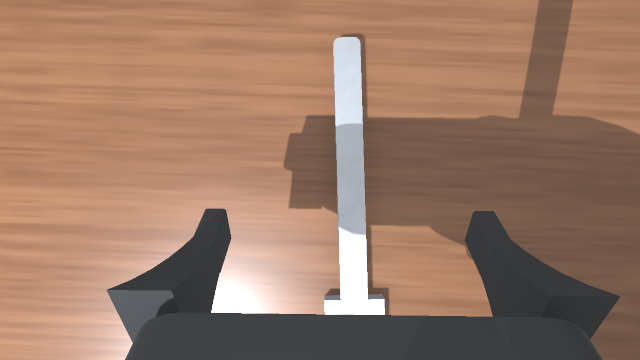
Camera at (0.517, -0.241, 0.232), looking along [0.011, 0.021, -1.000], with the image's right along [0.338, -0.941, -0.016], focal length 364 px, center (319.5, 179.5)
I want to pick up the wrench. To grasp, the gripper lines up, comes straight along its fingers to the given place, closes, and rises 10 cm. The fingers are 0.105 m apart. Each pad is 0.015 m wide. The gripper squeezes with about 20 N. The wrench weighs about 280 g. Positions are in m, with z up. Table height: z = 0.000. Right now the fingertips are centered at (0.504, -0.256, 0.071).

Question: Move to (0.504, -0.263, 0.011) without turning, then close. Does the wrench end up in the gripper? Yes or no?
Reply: Yes

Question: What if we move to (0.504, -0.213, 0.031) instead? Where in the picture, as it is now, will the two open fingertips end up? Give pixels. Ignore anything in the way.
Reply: (175, 189) and (364, 191)

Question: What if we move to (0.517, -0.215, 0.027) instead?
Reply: (189, 169) and (375, 171)
